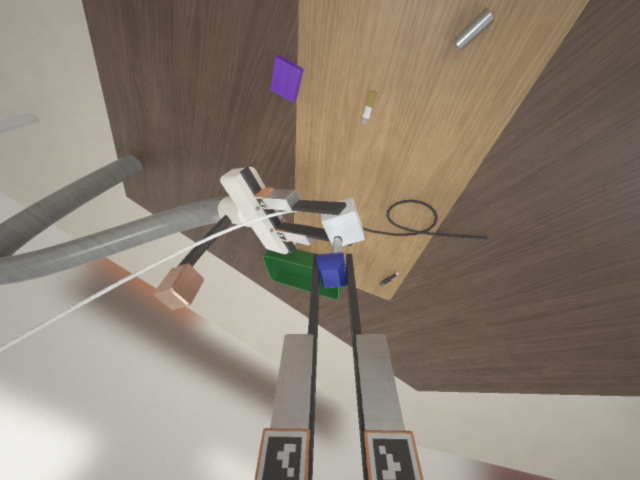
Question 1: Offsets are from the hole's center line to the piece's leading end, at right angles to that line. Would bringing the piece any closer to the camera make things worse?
Yes
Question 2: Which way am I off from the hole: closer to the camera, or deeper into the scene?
Closer to the camera.
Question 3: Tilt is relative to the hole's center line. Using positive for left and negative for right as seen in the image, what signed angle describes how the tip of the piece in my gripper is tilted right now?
-5°
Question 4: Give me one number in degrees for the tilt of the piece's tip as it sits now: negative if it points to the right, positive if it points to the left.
-5°
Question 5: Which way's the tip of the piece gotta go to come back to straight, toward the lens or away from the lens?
Toward
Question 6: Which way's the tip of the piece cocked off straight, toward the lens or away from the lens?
Away
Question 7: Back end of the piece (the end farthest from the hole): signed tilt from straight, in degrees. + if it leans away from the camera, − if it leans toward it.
-16°
